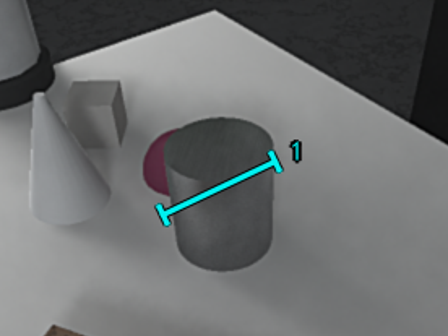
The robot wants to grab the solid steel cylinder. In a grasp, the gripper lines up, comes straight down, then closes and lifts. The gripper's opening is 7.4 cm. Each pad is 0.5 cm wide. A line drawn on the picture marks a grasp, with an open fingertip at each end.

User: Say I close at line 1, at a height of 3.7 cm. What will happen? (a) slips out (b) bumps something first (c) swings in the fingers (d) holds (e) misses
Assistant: d
